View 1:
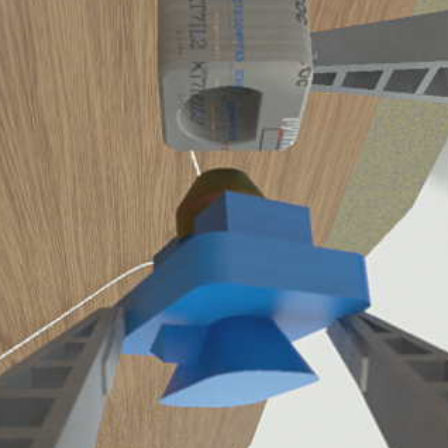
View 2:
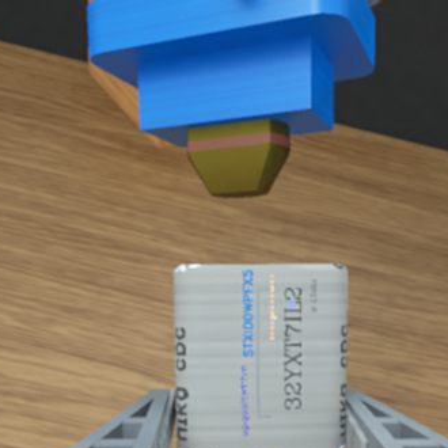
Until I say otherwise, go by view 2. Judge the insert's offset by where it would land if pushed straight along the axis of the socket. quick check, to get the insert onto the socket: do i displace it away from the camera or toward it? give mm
toward the camera, 2 mm
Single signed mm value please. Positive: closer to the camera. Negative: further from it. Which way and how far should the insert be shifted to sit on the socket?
2
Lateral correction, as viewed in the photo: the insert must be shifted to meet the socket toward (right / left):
Right
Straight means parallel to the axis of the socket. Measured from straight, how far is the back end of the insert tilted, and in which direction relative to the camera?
2°, toward the camera
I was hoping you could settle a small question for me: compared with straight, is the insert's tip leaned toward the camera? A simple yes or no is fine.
No
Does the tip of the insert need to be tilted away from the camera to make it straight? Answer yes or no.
no
